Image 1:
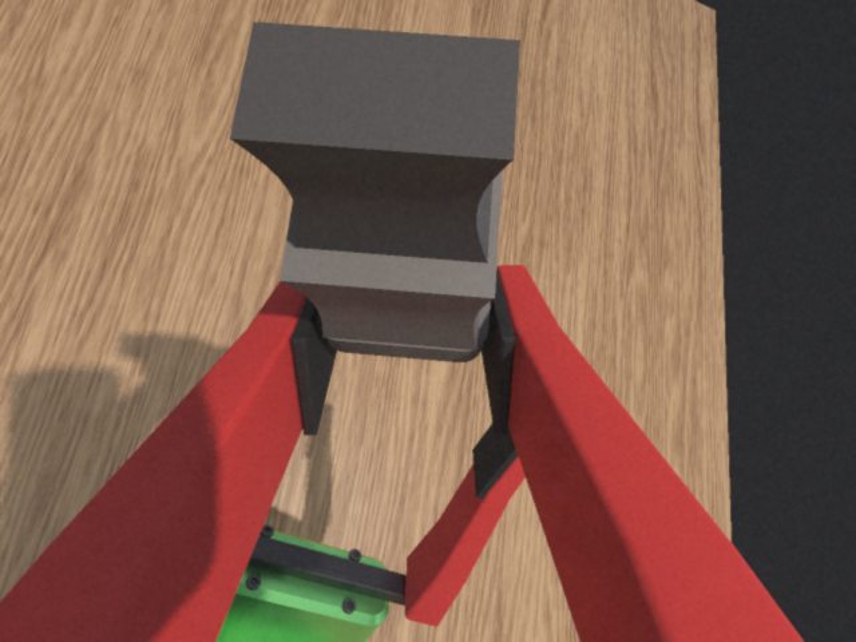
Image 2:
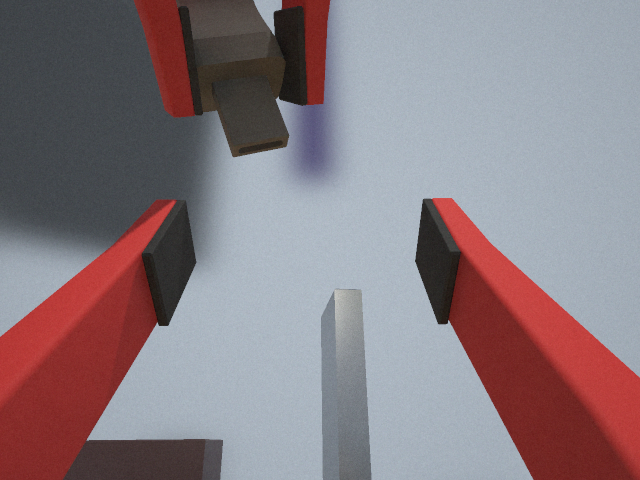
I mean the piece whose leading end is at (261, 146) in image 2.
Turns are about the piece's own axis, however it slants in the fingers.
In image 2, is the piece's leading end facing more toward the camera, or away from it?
toward
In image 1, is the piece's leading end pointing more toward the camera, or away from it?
away
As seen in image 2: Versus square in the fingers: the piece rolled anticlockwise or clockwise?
anticlockwise
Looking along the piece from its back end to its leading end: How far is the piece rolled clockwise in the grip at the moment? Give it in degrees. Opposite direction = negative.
5
